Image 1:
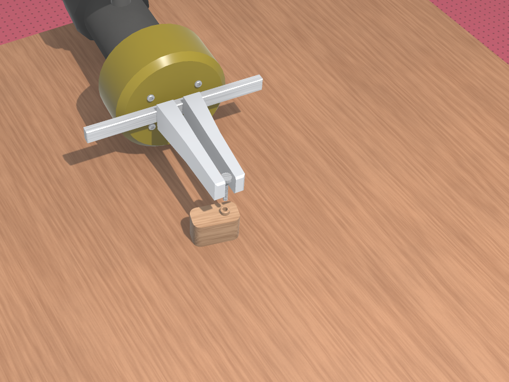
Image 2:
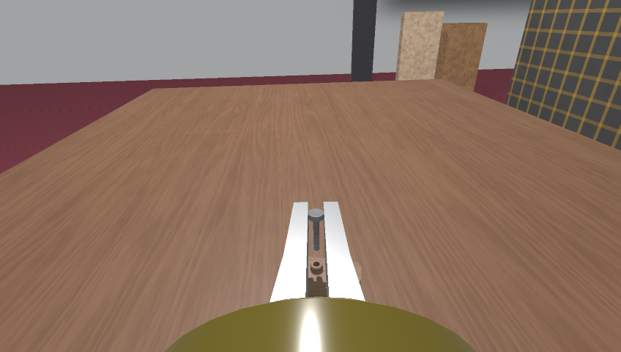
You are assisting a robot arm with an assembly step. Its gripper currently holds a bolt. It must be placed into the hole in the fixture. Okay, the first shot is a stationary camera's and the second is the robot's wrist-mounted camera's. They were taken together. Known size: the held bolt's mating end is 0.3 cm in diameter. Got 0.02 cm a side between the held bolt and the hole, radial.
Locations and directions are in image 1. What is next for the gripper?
It's lined up and straight, so guide it straight in.

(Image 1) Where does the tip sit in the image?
(225, 199)

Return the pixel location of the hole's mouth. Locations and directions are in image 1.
(225, 209)

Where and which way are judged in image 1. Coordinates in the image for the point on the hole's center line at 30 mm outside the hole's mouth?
(226, 177)

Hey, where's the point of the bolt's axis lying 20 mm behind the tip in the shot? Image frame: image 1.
(226, 177)

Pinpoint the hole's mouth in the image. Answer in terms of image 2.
(316, 264)

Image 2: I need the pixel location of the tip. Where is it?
(316, 249)

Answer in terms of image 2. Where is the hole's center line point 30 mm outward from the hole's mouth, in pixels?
(315, 213)

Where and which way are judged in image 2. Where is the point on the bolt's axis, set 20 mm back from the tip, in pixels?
(315, 214)

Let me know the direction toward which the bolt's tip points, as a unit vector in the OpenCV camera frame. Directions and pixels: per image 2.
[0.02, 0.89, 0.46]

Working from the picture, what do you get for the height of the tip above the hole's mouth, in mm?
9 mm

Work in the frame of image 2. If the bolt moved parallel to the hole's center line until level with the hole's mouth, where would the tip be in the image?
(316, 264)

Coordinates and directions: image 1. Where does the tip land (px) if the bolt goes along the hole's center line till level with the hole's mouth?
(224, 209)
